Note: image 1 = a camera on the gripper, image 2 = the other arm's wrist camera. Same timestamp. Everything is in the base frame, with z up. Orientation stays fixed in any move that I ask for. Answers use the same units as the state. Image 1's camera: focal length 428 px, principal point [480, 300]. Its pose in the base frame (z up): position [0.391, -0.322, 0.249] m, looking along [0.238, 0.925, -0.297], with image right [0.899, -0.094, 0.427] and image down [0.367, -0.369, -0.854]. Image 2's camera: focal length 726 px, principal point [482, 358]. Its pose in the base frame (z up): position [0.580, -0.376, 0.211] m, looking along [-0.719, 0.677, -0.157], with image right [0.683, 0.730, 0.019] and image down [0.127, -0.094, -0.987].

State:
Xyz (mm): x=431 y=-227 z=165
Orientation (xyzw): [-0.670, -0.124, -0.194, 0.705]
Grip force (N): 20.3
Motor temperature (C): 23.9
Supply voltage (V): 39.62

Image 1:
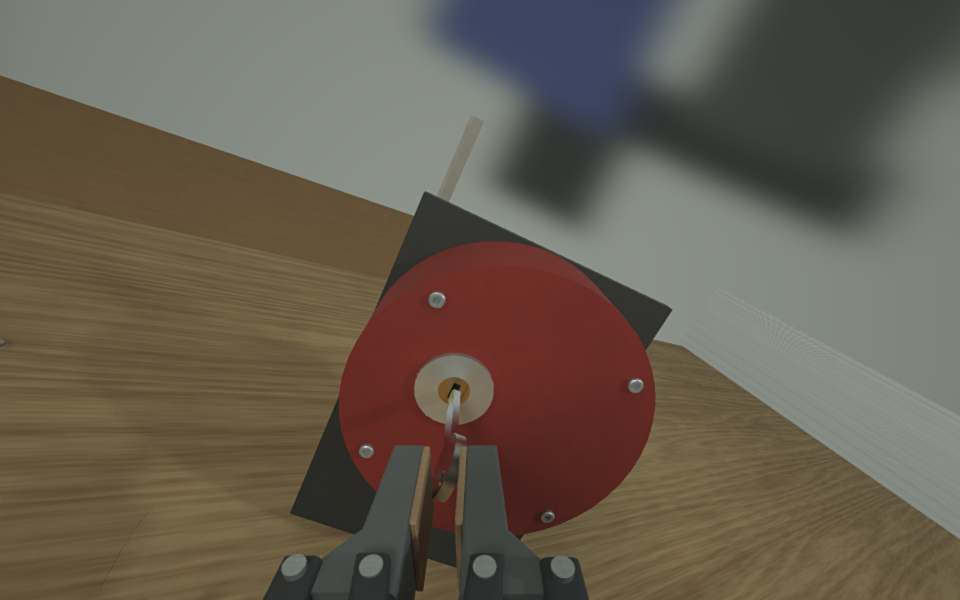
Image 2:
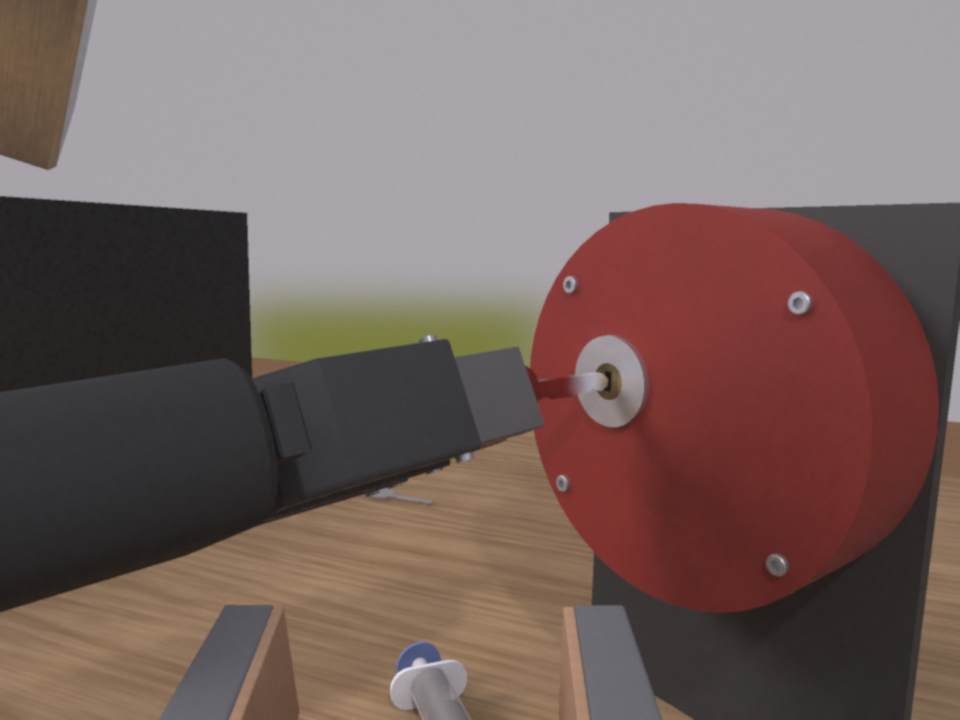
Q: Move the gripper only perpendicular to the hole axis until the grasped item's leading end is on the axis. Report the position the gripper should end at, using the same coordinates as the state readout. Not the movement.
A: x=431 y=-227 z=165
